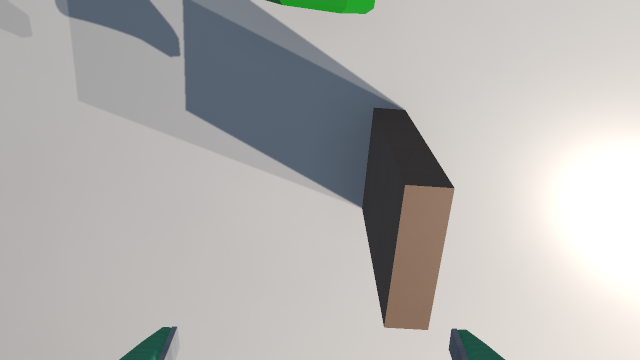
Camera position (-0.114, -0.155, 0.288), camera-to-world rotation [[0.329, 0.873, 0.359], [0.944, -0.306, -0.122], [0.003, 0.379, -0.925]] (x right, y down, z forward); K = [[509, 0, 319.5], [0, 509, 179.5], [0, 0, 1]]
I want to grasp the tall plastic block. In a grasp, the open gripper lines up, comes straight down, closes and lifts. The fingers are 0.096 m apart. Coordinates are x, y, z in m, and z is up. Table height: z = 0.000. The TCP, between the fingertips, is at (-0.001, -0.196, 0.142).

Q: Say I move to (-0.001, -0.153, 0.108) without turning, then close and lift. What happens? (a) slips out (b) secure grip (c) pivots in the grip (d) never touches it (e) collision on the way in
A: b

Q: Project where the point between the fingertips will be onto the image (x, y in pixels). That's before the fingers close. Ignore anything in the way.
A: (413, 252)

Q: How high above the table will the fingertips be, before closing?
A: 0.108 m
